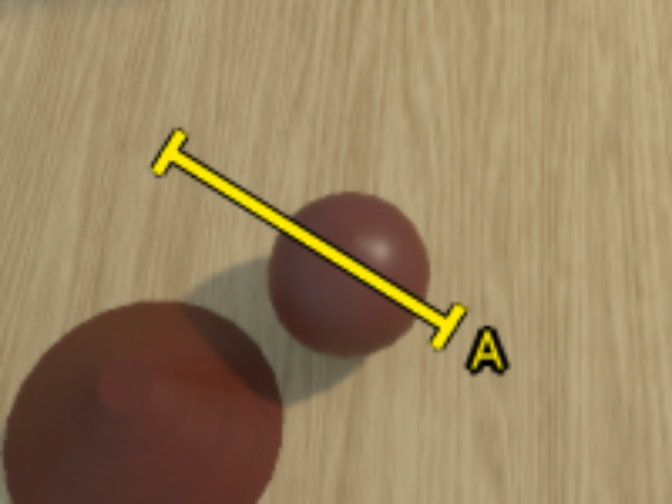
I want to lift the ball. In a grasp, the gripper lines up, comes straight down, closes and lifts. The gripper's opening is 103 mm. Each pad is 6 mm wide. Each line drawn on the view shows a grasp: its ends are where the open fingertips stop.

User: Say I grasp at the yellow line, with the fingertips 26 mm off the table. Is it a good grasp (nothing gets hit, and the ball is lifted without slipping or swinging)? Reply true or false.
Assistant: true
